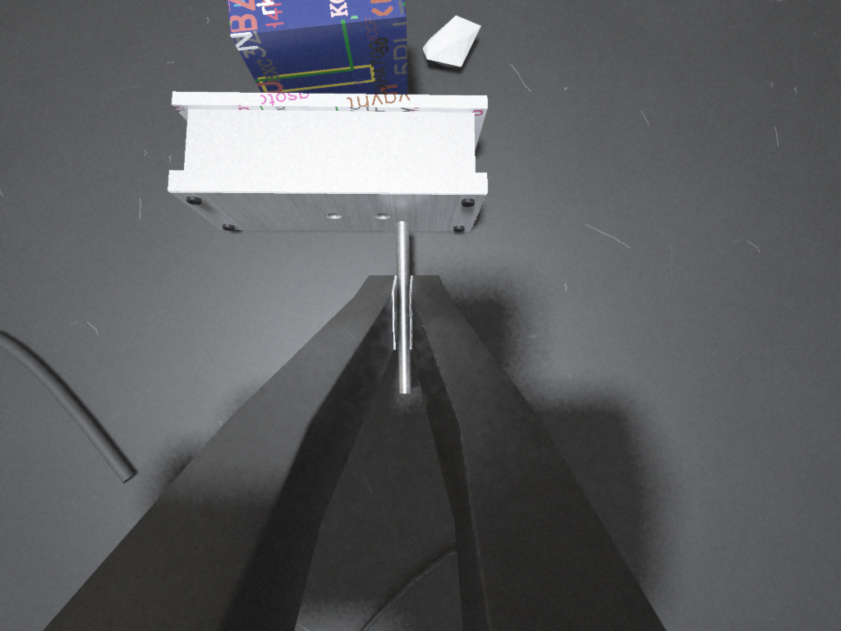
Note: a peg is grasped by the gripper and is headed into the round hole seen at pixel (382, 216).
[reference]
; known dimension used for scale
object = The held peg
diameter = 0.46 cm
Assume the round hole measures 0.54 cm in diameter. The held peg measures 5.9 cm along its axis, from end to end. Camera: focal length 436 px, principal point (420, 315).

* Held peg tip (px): (402, 223)
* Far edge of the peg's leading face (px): (402, 225)
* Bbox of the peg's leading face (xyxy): [395, 221, 408, 225]
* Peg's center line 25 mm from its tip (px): (403, 292)
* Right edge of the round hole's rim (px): (389, 216)
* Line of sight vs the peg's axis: 71°
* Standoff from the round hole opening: 4 mm
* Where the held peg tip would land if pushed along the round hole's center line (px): (402, 213)
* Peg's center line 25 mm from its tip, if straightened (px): (402, 293)
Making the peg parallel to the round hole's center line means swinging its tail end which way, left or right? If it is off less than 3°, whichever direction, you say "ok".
ok
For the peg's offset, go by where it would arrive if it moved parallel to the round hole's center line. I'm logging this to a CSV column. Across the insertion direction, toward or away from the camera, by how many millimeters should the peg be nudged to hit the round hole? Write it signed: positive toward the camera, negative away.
-3
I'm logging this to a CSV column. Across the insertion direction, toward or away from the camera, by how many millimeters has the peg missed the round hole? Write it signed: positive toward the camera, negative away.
3
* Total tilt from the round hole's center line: 1°
